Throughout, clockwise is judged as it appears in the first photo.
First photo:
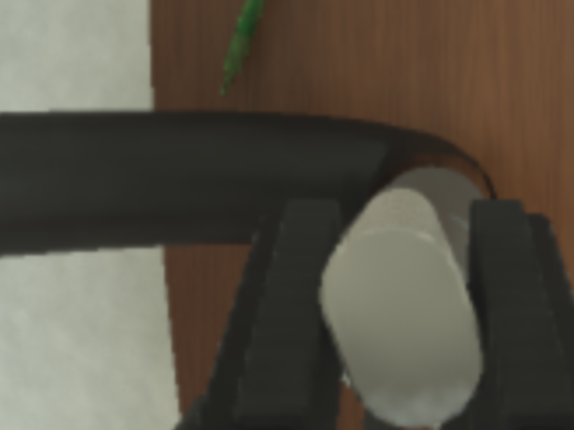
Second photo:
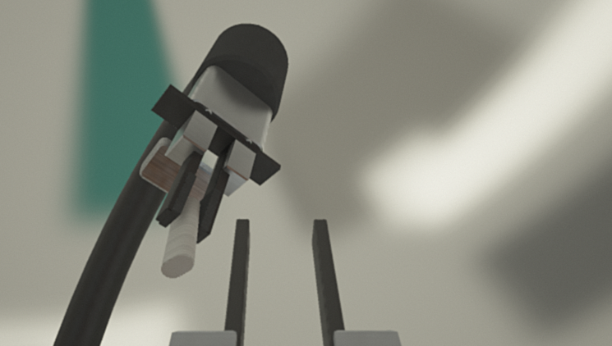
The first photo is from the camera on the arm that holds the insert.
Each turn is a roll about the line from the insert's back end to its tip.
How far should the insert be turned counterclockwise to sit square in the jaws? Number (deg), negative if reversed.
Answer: -20
